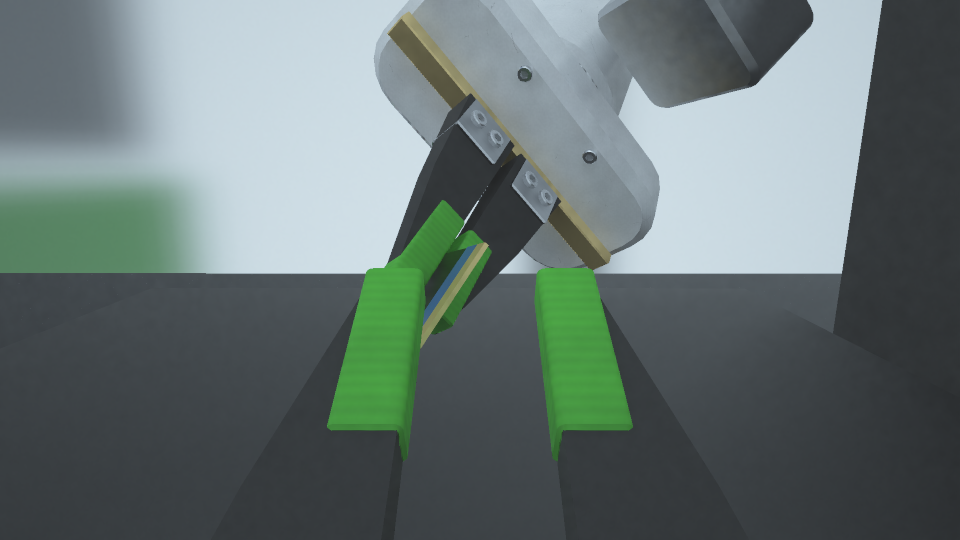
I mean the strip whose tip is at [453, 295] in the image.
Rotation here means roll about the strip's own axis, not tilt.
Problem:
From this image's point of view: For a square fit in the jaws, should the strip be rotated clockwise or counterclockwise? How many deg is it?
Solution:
Clockwise, 7.2°
